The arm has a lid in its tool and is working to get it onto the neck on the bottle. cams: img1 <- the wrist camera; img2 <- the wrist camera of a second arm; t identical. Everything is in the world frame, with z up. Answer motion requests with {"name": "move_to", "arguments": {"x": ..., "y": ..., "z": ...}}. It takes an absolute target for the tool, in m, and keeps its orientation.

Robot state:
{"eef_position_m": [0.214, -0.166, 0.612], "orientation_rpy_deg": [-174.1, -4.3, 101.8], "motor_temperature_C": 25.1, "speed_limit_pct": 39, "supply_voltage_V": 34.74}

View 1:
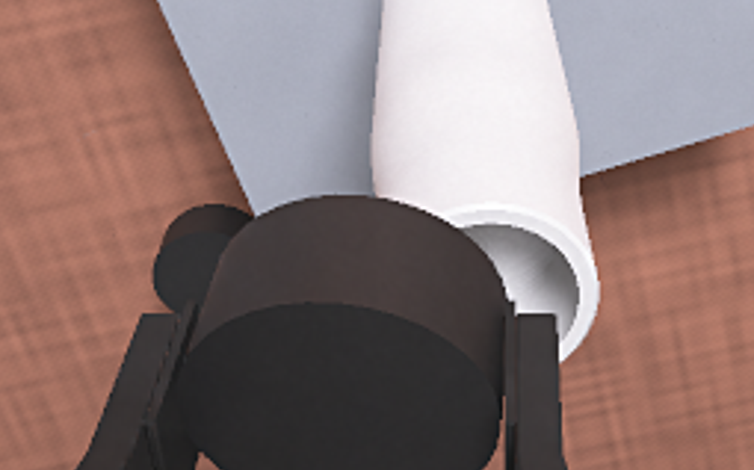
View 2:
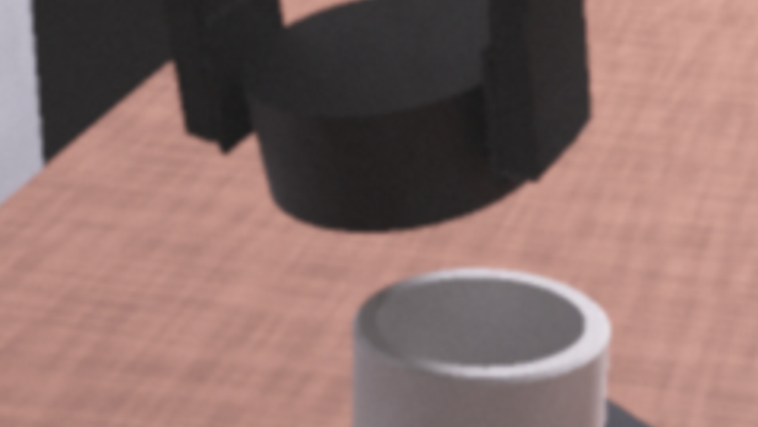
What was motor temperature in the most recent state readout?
25.1 C
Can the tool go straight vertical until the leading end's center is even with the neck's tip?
{"name": "move_to", "arguments": {"x": 0.214, "y": -0.166, "z": 0.600}}
